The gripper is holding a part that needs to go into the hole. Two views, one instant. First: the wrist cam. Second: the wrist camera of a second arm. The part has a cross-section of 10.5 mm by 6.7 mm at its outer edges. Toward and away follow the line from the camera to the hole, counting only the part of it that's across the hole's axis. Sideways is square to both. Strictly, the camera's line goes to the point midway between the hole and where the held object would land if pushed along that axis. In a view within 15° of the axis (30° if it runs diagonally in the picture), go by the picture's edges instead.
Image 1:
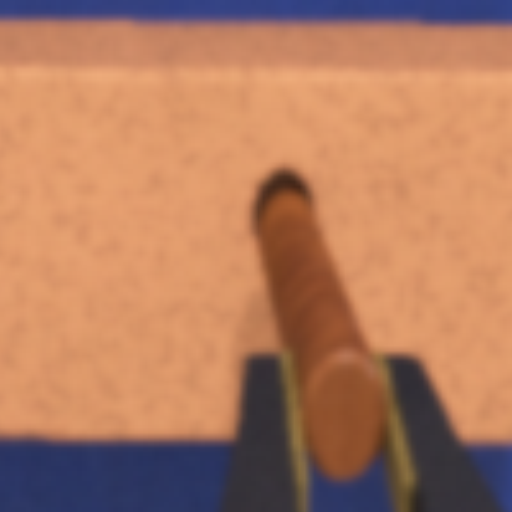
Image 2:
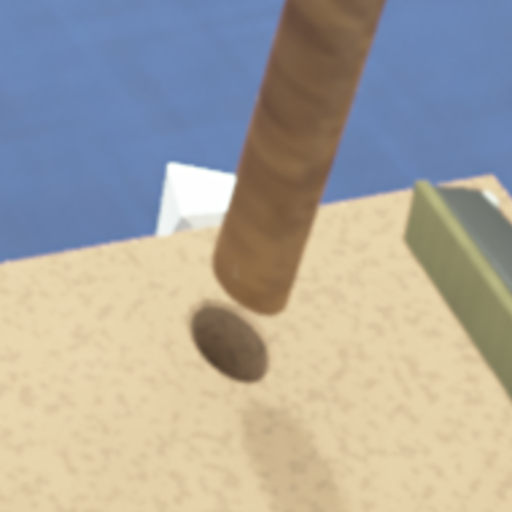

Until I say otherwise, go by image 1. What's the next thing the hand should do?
It's lined up and straight, so guide it straight in.
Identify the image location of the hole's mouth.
(283, 218)
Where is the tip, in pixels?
(287, 236)
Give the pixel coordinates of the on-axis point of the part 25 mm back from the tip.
(305, 293)
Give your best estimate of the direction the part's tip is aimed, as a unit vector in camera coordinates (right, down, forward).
[0.00, -0.31, 0.95]
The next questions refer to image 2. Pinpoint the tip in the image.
(248, 283)
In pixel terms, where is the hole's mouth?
(230, 340)
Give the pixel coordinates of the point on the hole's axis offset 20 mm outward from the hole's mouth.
(275, 200)
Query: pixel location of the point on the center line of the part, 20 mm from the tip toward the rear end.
(293, 133)
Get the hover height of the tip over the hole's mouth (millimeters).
8.5
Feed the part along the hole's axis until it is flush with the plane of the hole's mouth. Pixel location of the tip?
(229, 341)
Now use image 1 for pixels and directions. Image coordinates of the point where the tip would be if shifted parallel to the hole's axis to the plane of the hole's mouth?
(282, 219)
